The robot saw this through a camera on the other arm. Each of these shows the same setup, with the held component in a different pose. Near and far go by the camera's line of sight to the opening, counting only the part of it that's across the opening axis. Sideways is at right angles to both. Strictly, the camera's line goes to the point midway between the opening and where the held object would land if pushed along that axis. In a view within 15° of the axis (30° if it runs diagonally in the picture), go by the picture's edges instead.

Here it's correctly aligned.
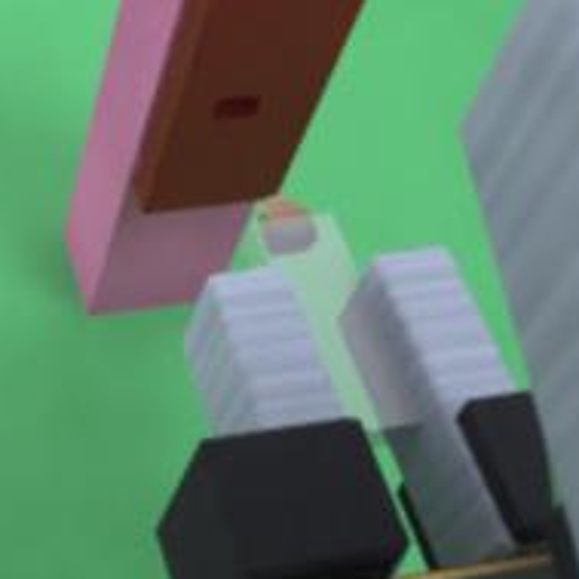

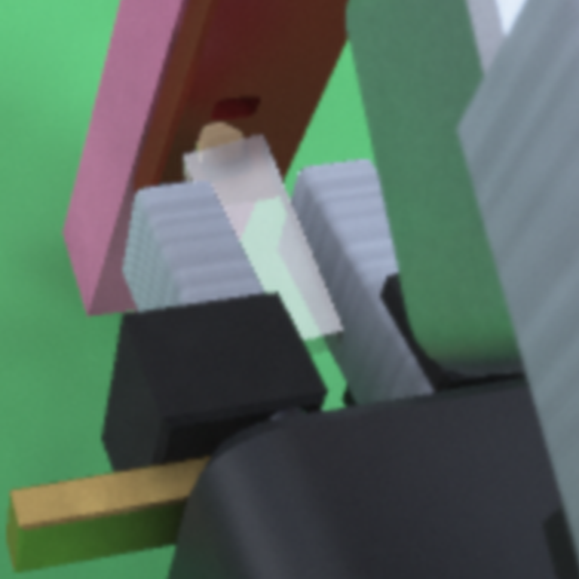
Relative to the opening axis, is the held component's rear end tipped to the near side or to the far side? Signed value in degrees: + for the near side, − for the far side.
-1.9
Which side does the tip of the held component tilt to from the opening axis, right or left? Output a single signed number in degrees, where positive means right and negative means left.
+0.7
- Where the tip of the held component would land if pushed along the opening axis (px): (207, 114)

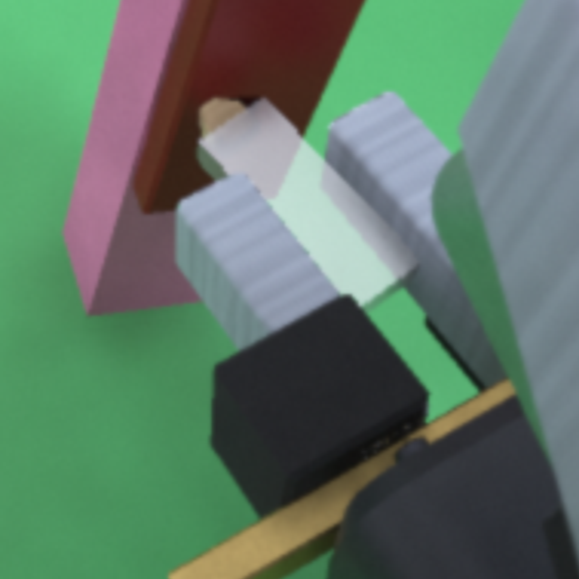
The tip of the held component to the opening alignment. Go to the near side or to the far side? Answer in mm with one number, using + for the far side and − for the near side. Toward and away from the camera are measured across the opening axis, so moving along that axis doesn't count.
+5
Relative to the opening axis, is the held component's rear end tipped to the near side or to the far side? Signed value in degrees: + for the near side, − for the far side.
-11.7
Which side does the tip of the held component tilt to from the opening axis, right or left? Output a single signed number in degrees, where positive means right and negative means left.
-19.8
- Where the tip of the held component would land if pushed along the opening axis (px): (205, 100)
